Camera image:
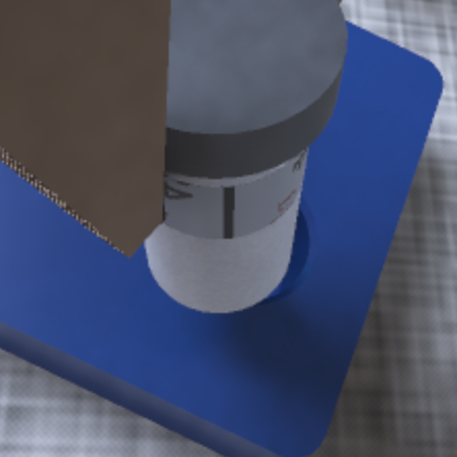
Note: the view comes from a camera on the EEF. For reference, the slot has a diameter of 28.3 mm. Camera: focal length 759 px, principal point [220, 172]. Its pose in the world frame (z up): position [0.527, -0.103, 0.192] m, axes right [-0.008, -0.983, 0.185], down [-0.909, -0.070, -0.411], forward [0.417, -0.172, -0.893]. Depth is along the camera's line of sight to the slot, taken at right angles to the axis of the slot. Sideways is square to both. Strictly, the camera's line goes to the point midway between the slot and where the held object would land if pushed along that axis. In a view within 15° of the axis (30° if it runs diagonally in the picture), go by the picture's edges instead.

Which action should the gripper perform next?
Tilt the grasped vial's upper end 14 degrees to the right and 2 degrees nearer to the camera, pivoting on its tip. Shift the grasped vial 3.0 mm to the right and 15.1 mm further from the camera. Then push it straight in.

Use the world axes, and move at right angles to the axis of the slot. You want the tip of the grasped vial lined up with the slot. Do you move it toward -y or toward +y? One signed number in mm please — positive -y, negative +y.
10.2

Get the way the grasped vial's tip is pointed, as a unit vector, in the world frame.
[-0.15, -0.18, -0.97]

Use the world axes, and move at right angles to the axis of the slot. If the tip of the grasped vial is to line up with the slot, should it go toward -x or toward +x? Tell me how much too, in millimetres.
+x, 11.6 mm

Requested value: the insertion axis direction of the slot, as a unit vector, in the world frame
[0.00, 0.00, -1.00]
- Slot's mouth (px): [246, 232]
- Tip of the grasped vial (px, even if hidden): [218, 248]
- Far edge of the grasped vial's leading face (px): [248, 200]
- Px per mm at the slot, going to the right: 4.8
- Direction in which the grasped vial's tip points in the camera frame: [0.00, 0.55, 0.84]
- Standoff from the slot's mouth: 22.3 mm
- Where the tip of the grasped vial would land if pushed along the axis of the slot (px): [198, 283]
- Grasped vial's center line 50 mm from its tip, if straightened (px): [297, 109]
